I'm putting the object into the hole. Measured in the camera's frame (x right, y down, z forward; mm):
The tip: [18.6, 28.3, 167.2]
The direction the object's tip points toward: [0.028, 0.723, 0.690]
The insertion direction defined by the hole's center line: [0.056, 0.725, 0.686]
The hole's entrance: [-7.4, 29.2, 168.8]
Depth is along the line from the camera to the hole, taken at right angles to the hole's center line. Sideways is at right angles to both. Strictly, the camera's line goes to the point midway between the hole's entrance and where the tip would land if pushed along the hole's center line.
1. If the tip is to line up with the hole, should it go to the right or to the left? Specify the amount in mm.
Left, 26 mm
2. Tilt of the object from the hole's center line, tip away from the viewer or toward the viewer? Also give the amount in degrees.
0°
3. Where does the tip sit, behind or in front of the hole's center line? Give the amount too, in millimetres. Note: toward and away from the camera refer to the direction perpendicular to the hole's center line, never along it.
In front, 1 mm
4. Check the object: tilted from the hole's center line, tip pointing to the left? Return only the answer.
Yes
